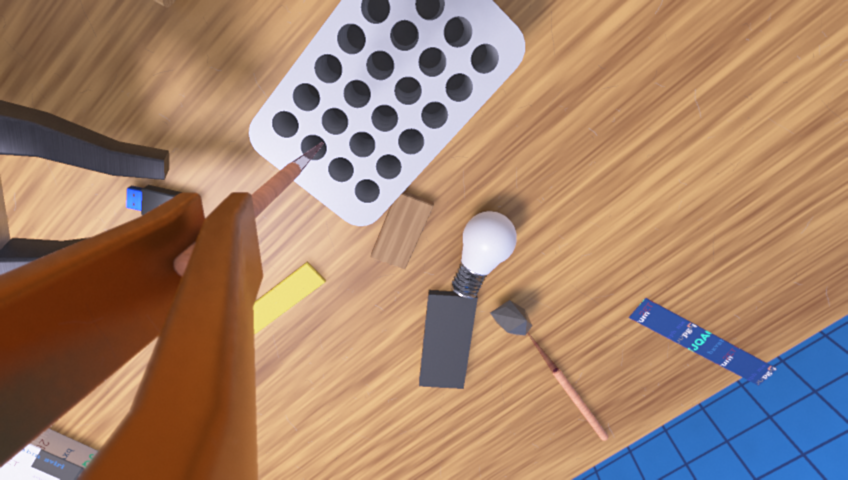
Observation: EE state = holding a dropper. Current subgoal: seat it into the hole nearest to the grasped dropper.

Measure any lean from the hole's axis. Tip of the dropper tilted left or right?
Right

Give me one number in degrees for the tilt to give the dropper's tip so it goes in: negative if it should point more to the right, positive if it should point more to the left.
+6°

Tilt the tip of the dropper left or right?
Left

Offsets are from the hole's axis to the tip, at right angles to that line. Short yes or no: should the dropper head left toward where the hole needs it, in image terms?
No

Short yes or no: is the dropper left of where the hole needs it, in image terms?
Yes

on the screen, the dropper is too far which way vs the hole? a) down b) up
a

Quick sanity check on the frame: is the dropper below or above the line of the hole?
Below

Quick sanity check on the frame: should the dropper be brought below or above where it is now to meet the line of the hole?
Above
